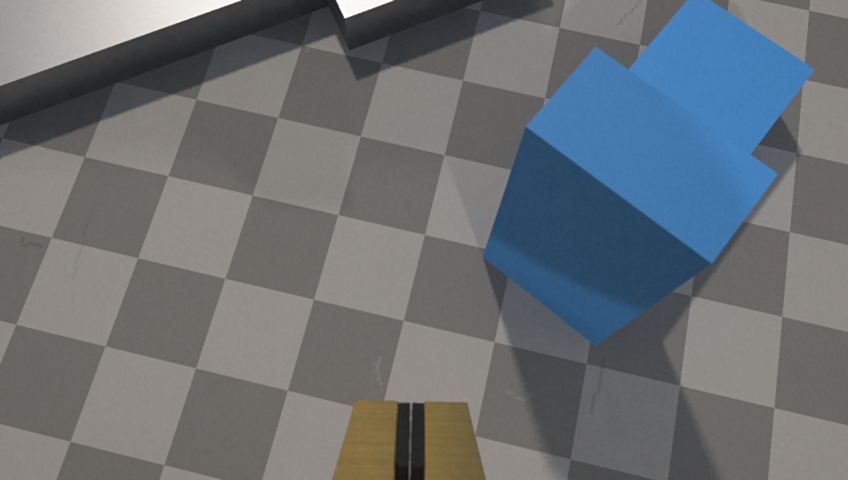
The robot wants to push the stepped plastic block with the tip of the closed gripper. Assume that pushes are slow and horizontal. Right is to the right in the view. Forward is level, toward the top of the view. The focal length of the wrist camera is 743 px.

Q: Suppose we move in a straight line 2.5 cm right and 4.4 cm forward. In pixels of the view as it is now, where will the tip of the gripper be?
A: [561, 161]

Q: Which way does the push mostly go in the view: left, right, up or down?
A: up

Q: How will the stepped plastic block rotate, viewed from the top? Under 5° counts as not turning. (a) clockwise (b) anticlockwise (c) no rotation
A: a
